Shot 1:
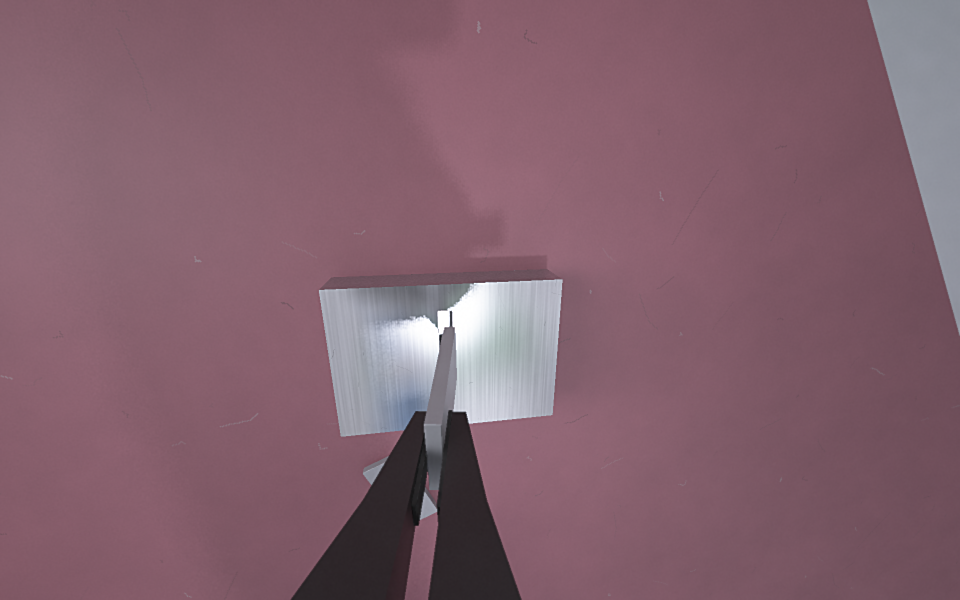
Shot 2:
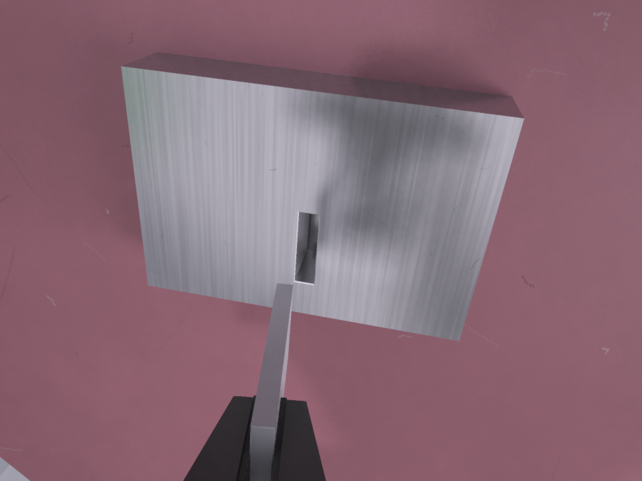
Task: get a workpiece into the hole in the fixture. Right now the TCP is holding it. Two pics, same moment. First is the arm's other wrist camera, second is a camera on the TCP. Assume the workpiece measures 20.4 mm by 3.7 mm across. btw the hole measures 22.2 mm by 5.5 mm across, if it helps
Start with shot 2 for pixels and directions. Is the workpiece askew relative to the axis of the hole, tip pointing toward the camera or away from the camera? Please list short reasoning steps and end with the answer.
If it were straight, the workpiece would be seen about 42° from end-on
It's seen about 34° from end-on
Its tail end leans 42 - 34 = 8° toward the camera, so its tip points away from the camera
Answer: away

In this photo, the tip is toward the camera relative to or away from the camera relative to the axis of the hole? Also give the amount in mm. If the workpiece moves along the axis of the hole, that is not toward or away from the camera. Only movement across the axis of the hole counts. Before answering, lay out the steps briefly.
Shot 2: tip at (282, 321), hole at (306, 249)
Shot 1: tip at (450, 352), hole at (445, 336)
Let g be the gap along the axis, d the offset away from shot 2's camera, and s the offset to the right in shot 2
s ≈ 1.0 mm
In shot 2 it looks 17.7 mm out along the axis: 0.55 g + 0.83 d - 0.01 s = 17.7
In shot 1 it looks 5.5 mm out along the axis: 0.41 g - 0.85 d - 0.32 s = 5.5
Solving: g = 24.6 mm, d = 5.0 mm
Answer: 5.0 mm away

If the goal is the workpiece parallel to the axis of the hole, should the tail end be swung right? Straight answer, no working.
no
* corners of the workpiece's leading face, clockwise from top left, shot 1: (444, 326), (455, 326), (457, 377), (446, 377)
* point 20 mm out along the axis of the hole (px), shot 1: (449, 359)
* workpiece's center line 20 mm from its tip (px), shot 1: (445, 391)
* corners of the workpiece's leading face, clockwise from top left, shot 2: (277, 282), (293, 284), (288, 356), (272, 355)
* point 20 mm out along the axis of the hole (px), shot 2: (289, 293)
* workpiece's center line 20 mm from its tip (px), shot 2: (274, 377)
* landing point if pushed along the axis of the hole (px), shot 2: (304, 265)
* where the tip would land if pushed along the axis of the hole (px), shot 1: (446, 325)

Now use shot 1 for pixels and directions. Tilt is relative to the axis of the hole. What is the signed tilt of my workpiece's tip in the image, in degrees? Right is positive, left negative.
10°

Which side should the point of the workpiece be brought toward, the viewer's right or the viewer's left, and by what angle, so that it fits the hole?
The viewer's left, 10°

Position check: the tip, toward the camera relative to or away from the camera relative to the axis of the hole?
toward

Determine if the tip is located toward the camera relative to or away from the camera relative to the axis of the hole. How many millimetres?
5.0 mm toward
